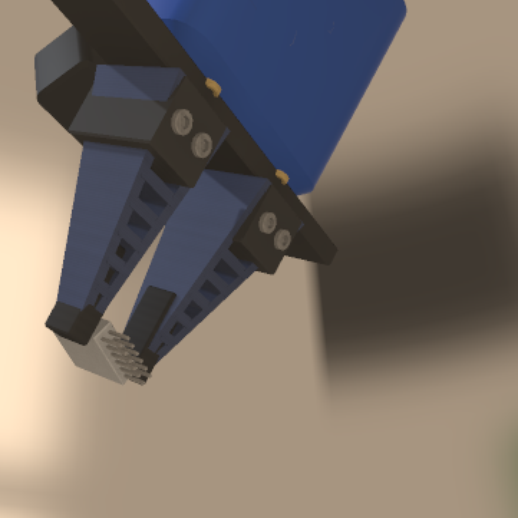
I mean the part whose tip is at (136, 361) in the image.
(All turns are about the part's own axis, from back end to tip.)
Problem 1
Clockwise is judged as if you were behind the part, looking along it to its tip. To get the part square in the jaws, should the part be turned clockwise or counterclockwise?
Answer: Clockwise

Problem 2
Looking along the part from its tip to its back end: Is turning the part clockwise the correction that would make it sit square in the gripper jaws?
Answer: No
